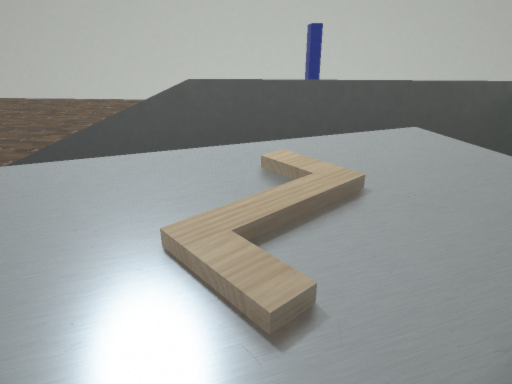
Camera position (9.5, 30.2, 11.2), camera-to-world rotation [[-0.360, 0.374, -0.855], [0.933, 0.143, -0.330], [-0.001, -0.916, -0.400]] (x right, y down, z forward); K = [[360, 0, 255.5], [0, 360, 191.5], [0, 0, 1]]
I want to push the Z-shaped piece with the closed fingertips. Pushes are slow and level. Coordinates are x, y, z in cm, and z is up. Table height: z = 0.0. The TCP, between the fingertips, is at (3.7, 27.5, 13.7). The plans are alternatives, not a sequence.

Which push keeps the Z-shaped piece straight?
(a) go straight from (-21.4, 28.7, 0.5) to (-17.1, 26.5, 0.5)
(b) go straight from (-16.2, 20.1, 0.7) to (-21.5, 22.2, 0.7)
(a)

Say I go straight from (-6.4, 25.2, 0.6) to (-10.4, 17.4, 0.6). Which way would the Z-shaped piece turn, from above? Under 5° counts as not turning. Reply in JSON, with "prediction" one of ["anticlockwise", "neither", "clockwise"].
{"prediction": "clockwise"}

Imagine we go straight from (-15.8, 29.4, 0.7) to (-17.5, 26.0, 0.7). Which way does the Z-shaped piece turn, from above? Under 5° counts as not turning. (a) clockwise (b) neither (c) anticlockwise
c

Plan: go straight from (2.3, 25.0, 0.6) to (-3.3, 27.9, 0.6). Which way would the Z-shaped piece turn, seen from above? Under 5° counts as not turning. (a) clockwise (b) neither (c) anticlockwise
c

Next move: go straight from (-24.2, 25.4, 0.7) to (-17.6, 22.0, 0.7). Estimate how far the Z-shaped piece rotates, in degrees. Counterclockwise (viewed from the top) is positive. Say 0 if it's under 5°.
9

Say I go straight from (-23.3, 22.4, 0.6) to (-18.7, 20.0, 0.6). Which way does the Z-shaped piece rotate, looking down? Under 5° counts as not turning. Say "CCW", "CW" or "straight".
CCW

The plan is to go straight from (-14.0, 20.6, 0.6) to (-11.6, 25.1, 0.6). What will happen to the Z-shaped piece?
It slides, and turns clockwise by about 5° (seen from above).

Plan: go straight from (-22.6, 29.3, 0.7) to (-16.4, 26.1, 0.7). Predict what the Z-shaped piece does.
It slides along with almost no turn.

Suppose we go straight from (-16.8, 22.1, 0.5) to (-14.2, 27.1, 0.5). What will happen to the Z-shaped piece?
It slides, and turns clockwise by about 20° (seen from above).
